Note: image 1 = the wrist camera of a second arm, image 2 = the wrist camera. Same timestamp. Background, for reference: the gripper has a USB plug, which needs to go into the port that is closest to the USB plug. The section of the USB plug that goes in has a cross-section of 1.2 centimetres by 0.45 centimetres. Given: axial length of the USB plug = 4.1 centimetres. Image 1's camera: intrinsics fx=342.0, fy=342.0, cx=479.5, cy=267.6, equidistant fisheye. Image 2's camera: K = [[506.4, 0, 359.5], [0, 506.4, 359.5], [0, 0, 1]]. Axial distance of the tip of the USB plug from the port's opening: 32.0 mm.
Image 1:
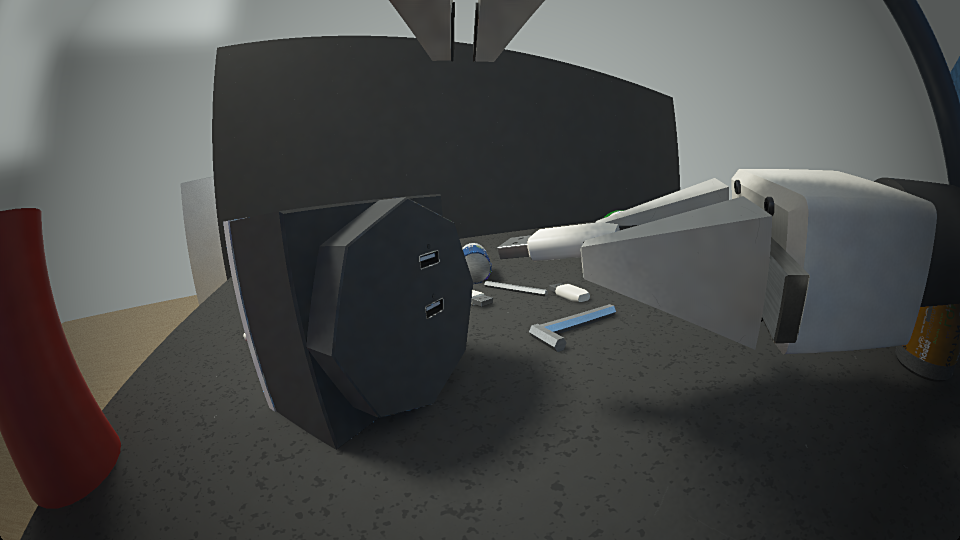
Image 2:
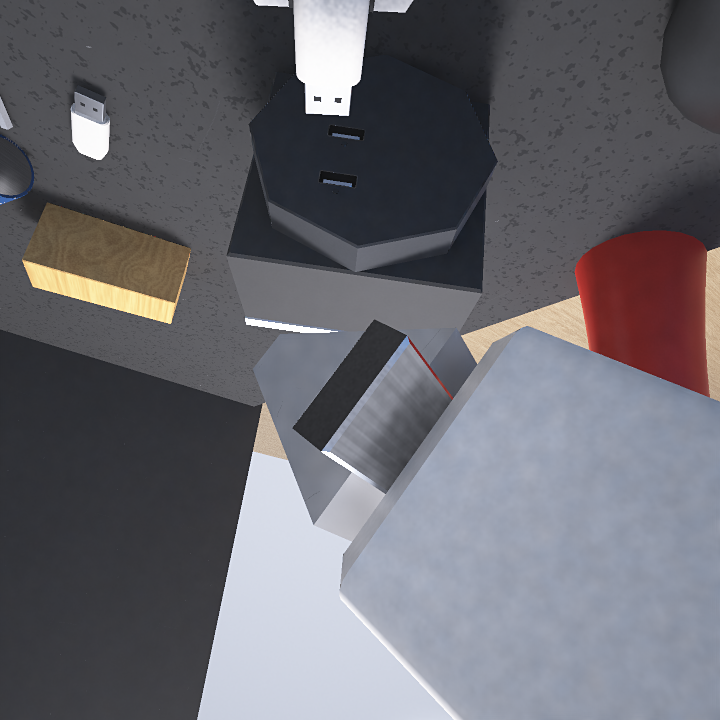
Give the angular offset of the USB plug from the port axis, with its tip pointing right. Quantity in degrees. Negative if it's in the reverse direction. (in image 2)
-1
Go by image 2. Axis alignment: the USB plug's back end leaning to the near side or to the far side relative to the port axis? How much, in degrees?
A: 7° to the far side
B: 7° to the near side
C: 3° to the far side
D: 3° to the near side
B
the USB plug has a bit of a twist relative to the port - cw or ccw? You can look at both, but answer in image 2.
ccw
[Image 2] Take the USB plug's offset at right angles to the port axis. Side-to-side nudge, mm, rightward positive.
3.7 mm
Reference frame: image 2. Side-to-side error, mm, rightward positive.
-3.7 mm
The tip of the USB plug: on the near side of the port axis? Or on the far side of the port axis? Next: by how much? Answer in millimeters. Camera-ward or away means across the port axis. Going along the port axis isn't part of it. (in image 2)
near side, 3.7 mm
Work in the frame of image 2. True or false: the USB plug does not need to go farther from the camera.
False
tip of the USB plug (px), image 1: x=505, y=248
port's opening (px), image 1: x=429, y=259
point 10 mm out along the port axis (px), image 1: x=450, y=259
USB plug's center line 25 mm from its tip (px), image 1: x=571, y=241
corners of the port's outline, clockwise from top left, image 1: x=419, y=256, x=437, y=250, x=438, y=262, x=420, y=268
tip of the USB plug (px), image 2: x=327, y=108
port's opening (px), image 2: x=338, y=179
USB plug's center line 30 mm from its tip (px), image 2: x=331, y=7
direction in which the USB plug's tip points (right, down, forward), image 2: [-0.09, 0.25, 0.96]
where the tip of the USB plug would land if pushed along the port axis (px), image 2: x=326, y=187
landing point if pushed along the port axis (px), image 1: x=433, y=247
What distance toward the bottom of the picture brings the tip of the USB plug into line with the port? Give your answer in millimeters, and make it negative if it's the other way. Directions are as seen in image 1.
+4.7
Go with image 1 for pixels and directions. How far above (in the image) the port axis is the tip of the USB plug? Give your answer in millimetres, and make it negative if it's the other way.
+4.7
